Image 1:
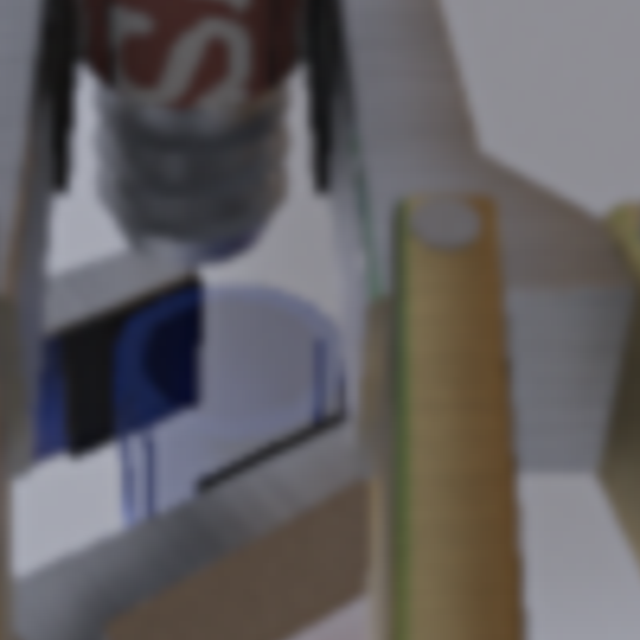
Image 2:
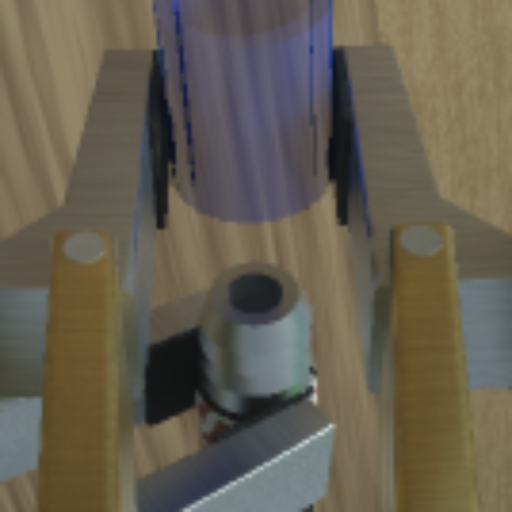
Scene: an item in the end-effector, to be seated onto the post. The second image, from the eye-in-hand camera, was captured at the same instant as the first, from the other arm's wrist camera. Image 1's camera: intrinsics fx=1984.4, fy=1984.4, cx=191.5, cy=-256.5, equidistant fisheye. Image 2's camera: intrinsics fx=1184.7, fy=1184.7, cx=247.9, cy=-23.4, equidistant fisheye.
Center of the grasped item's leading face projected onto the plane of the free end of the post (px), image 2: [255, 270]
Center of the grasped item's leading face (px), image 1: [232, 356]
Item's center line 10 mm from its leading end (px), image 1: [233, 429]
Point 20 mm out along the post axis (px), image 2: [252, 192]
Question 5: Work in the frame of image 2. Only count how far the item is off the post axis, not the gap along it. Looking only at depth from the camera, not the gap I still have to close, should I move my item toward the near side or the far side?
Toward the near side.
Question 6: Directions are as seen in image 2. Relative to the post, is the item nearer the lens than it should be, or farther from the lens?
Farther
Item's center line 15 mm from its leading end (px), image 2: [247, 85]
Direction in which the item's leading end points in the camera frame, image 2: [0.05, 0.86, 0.50]
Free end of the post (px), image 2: [254, 293]
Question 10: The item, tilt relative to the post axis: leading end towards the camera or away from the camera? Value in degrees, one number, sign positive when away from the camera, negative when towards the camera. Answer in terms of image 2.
0.0
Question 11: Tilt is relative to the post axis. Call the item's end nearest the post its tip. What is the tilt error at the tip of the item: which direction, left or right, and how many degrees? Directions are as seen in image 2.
Right, 2.0°
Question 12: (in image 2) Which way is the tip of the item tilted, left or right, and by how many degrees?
Right, 2.0 degrees
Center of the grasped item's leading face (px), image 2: [253, 170]
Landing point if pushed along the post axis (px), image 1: [235, 199]
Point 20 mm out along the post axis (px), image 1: [191, 376]
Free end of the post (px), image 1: [191, 218]
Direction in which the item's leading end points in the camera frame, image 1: [-0.02, -0.91, -0.41]
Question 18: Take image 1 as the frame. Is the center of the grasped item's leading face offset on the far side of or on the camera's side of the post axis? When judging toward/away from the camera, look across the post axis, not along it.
Far side
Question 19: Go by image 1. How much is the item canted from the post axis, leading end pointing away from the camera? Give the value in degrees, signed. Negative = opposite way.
+1.7
